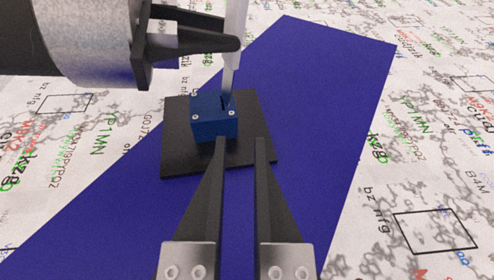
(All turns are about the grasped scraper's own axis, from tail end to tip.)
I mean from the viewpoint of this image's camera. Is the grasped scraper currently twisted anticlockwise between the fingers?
yes
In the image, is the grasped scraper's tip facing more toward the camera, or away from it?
away
